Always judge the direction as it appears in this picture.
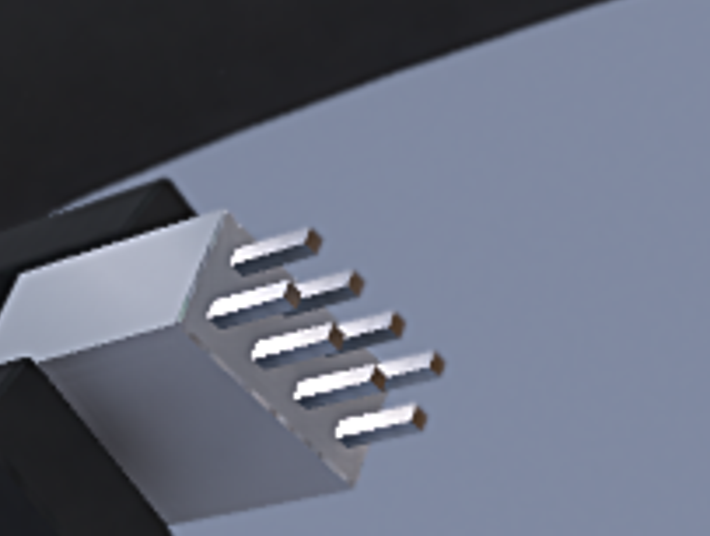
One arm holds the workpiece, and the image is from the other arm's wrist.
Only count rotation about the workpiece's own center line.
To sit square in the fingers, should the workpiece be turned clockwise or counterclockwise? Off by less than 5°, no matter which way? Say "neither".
clockwise
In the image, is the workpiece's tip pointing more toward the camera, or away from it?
toward
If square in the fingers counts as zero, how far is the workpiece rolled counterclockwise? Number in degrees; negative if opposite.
11.4
